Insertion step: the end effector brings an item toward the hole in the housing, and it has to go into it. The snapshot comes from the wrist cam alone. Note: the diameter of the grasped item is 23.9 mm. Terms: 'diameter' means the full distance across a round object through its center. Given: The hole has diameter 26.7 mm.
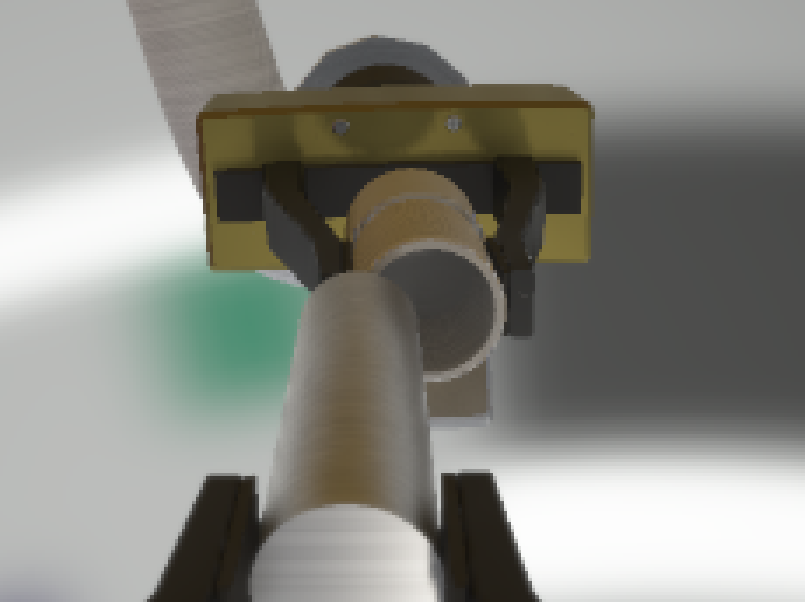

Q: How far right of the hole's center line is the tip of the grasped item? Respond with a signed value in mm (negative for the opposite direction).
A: -14.9

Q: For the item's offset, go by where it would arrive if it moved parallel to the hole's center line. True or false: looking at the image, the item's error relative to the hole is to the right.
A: False

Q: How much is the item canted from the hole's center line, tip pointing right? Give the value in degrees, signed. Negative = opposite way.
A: 1
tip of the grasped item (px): (358, 327)
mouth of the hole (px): (430, 312)
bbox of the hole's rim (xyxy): [365, 249, 495, 372]
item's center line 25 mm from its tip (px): (357, 372)
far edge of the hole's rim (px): (438, 372)
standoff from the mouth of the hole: 2.3 mm
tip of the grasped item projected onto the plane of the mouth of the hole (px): (358, 324)
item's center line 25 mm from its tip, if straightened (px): (361, 373)
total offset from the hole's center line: 14.9 mm
